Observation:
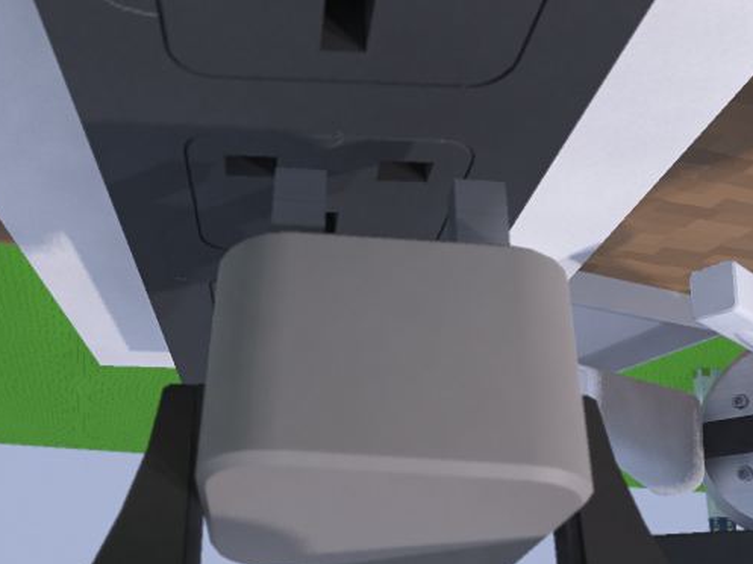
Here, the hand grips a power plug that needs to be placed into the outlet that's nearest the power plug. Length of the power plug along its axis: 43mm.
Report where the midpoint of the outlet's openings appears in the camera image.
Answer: (323, 202)

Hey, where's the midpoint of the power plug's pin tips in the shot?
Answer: (378, 231)

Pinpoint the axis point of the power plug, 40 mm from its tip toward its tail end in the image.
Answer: (376, 511)

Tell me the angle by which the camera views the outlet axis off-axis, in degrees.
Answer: 60.5°

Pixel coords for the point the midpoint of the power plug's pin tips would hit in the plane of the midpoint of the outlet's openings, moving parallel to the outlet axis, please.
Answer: (377, 159)

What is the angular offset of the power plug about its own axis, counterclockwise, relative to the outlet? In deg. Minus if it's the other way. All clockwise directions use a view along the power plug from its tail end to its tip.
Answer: 0.0

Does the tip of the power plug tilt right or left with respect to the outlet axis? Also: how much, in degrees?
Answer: Right, 1.0°

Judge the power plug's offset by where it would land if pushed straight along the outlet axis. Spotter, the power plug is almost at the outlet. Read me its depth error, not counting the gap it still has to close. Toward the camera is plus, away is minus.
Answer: +11.6 mm

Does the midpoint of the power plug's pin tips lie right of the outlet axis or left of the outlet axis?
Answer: Right

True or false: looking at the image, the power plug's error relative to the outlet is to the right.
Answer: True

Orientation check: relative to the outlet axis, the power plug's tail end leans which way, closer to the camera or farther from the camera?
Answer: Closer

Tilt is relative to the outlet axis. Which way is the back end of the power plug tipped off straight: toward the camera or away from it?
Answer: The back end is tipped toward the camera.
